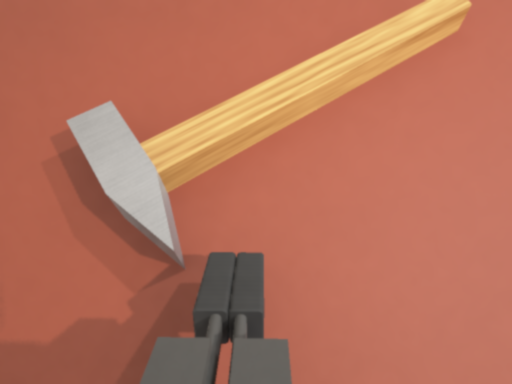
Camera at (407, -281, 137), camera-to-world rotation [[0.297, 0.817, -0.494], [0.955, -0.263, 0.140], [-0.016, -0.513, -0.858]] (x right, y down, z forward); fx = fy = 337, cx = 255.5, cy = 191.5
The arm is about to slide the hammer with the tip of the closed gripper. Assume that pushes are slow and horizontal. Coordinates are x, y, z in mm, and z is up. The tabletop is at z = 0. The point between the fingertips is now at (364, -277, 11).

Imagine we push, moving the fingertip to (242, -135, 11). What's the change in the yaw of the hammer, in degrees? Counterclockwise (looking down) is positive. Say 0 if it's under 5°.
9

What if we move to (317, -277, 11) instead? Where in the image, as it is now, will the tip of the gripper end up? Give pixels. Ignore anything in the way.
(208, 169)

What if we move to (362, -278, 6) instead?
(234, 264)
